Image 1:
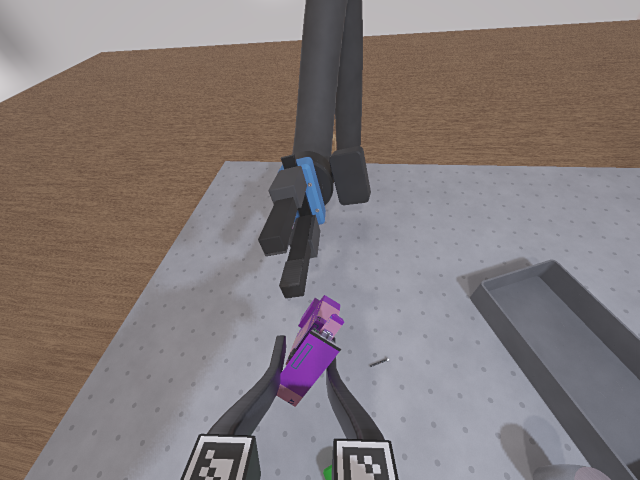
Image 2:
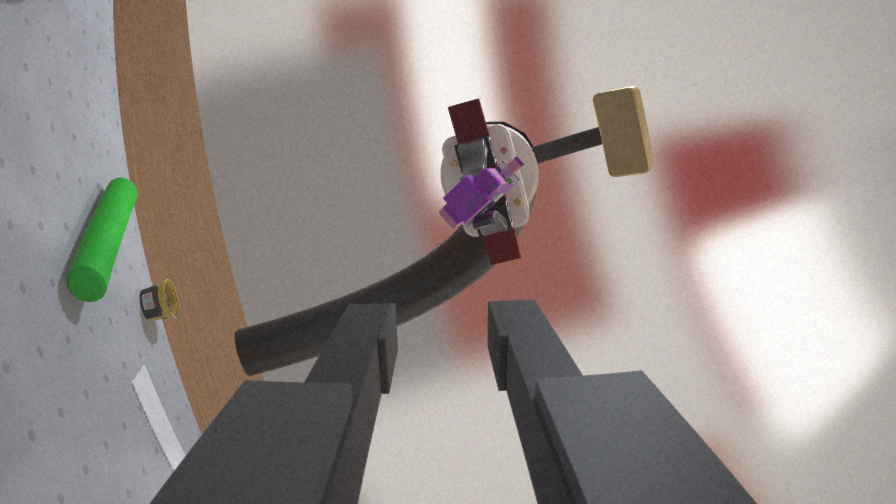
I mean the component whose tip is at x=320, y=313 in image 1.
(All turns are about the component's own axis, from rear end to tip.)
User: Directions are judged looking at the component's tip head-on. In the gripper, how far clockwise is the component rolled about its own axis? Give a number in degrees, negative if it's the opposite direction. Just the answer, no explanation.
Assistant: -29
